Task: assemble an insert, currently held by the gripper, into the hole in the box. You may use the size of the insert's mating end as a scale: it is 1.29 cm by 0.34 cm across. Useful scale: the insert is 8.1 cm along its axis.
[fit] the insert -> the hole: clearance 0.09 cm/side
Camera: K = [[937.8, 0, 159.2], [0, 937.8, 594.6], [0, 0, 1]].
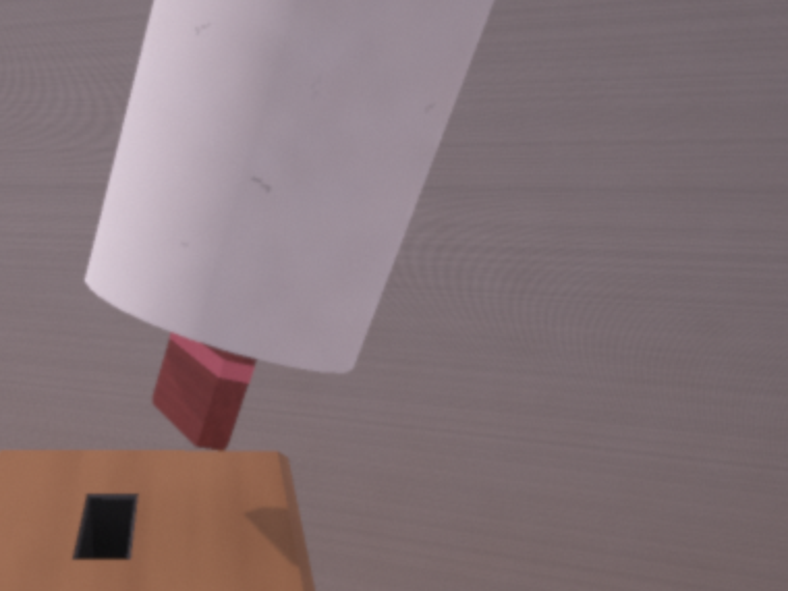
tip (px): (186, 426)
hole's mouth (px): (107, 524)
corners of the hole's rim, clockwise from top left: (90, 494), (134, 495), (126, 558), (76, 557)
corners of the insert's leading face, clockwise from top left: (152, 403), (178, 408), (223, 451), (195, 446)
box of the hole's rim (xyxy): [76, 494, 134, 558]
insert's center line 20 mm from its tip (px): (248, 229)
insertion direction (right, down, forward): [0.01, 0.85, 0.53]
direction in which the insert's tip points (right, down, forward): [-0.28, 0.86, 0.43]
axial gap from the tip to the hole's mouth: 11.0 mm
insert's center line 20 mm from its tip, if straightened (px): (187, 223)
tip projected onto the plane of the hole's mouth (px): (185, 520)

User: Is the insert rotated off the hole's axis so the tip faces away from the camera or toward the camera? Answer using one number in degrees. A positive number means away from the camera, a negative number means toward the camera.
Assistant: -5

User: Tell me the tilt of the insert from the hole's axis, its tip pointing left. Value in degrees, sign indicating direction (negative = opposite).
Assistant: +17

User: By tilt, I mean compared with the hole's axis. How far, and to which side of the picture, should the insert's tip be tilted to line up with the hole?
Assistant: 17° to the right

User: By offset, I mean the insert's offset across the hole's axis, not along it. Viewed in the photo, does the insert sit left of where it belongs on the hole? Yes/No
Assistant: No

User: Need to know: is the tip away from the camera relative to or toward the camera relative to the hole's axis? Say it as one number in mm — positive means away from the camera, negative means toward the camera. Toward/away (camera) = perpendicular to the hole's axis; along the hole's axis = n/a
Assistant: +0.6

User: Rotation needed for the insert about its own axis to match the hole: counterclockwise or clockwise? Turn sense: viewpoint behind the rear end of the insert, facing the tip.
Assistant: clockwise

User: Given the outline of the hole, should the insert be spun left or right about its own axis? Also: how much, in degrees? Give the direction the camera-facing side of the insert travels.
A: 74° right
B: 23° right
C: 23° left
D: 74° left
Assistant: C
